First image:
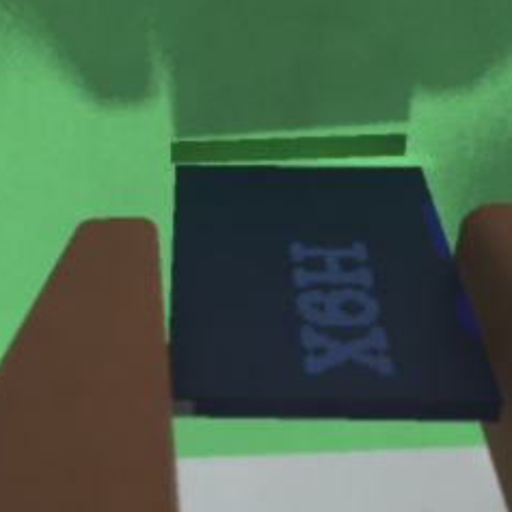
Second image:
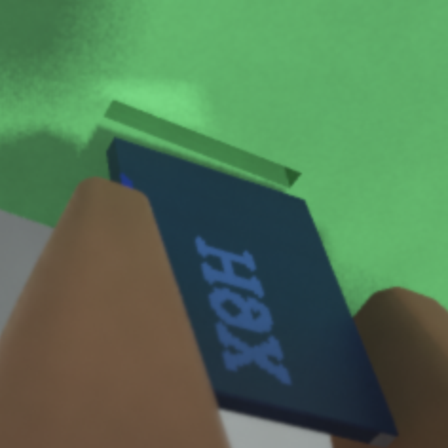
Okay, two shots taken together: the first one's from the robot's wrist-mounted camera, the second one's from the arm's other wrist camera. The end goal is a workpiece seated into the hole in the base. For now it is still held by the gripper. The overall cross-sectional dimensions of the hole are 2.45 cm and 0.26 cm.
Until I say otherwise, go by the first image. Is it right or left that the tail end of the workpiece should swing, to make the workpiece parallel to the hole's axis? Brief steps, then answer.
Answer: Leading end at [296, 173]
30 mm back along its center line: [329, 391]
If it were straight, that would be at [362, 372]
The difference has a component of 37.8 px left
At about 13.75 px/mm, that's 37.8 / 13.75 = 2.7 mm
Its tail end leans asin(2.7 / 30) = 5° that way, so its leading end points right
Answer: Right

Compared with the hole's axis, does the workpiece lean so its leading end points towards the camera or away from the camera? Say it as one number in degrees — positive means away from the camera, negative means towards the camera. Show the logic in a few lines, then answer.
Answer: If it were straight, the workpiece would be seen about 30° from end-on
It's seen about 33° from end-on
Its tail end leans 33 - 30 = 3° away from the camera, so its leading end points towards the camera
Answer: -3
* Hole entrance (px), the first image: [288, 148]
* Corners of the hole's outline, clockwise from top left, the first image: [170, 141], [407, 133], [405, 155], [170, 164]
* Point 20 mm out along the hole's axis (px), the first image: [323, 255]
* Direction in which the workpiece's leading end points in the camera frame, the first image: [0.05, -0.52, 0.85]
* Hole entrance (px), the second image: [204, 145]
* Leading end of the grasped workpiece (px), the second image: [208, 175]
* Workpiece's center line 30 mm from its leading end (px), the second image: [270, 395]
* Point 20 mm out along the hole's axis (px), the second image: [220, 271]
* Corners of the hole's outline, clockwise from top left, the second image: [113, 99], [302, 173], [290, 188], [103, 116]
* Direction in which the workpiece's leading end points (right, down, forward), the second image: [-0.08, -0.63, 0.77]
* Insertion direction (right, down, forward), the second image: [0.02, -0.65, 0.76]
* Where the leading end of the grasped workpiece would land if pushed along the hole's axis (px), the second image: [204, 145]
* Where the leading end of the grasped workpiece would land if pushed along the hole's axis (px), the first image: [288, 148]

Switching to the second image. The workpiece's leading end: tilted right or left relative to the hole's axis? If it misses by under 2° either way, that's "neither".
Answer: Left

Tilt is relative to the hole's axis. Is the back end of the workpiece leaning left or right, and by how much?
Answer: Right, 6°
